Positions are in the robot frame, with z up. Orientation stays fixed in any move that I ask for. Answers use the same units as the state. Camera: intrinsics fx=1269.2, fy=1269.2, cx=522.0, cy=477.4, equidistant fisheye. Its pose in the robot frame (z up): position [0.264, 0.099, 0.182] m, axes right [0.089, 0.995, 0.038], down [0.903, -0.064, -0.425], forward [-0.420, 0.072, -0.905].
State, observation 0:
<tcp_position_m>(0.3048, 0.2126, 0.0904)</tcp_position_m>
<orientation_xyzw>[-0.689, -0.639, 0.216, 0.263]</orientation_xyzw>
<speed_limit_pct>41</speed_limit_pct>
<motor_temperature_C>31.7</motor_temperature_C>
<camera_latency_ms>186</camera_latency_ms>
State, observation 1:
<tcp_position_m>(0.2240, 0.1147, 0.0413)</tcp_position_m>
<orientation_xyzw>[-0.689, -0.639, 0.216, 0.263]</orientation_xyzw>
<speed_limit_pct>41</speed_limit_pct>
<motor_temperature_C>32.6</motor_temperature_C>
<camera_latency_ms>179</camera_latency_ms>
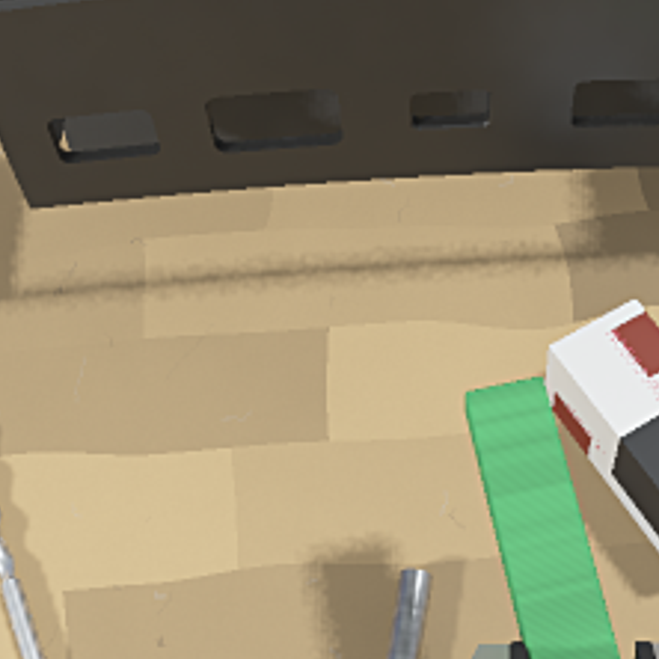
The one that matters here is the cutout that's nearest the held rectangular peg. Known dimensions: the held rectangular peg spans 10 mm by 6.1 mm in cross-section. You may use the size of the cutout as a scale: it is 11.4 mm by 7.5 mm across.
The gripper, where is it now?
(0.2240, 0.1147, 0.0413)

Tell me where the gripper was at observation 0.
(0.3048, 0.2126, 0.0904)

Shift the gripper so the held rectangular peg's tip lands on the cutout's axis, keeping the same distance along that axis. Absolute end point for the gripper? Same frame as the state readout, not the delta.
(0.2240, 0.1111, 0.0383)
